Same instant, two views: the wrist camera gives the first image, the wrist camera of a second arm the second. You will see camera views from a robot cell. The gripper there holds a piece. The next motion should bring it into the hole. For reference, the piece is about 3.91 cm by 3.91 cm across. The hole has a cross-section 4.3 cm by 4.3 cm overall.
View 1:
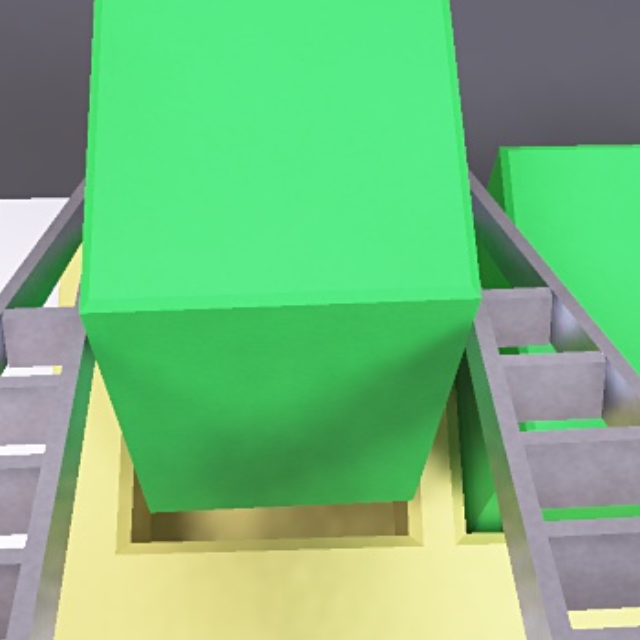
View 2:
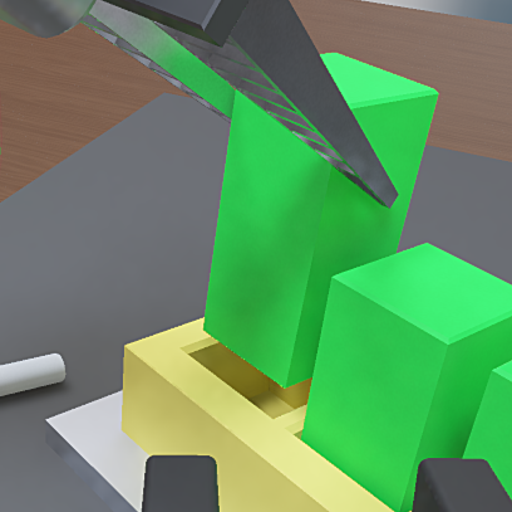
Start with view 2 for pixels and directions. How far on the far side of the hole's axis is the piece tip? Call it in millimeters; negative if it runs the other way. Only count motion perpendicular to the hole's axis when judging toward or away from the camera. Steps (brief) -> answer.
View 2: tip at [285, 344], hole at [277, 360]
View 1: tip at [278, 379], hole at [269, 396]
Let g be the gap along the axis, d the offset away from view 2's camera, and s the offset to the right in view 2
s ≈ 1.7 mm
In view 2 it looks 5.6 mm out along the axis: 0.84 g + 0.54 d = 5.6
In view 1 it looks 1.6 mm across the axis (right is positive): -0.62 d + 0.78 s = 1.6
Solving: g = 7.0 mm, d = -0.4 mm
Answer: -0.4

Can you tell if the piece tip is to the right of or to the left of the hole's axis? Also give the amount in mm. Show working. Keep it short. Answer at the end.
Tip at [285, 344], hole at [277, 360]
Gap along the axis ≈ 7.0 mm
Pushed straight in, it lands at [282, 362]
Its miss has a component of 5.2 px right
Scale that way ≈ 3.0 px/mm
Offset = 5.2 / 3.0 = 1.7 mm
Answer: Right, 1.7 mm

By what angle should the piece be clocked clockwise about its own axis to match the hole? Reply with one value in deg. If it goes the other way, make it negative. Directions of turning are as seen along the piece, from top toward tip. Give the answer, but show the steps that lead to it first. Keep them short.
Across its tip, its midline runs from [247, 319] to [325, 371]
Matched to the hole, that would run from [248, 318] to [325, 371]
So it's rolled about 1° counterclockwise
Answer: 1

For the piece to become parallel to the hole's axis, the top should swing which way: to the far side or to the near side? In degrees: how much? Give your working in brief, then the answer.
If it were straight, the piece would be seen about 58° from end-on
It's seen about 60° from end-on
Its top leans 60 - 58 = 2° to the far side, so its tip points to the near side
Answer: Near side, 2 degrees

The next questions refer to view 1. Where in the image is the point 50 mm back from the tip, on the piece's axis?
[277, 257]

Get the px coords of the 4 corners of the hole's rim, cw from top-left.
[140, 271], [396, 265], [410, 532], [129, 540]

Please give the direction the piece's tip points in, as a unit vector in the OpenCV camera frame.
[-0.04, 0.53, 0.85]

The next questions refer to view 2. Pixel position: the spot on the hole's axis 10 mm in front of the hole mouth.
[281, 335]

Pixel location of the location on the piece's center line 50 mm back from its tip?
[313, 201]

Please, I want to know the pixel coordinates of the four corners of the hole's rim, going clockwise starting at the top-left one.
[187, 349], [280, 314], [368, 372], [273, 414]

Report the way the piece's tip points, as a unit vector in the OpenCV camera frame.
[-0.10, 0.81, 0.57]

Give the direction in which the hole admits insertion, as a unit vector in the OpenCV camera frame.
[-0.07, 0.81, 0.59]

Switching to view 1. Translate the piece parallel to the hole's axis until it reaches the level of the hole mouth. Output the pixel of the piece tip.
[279, 390]
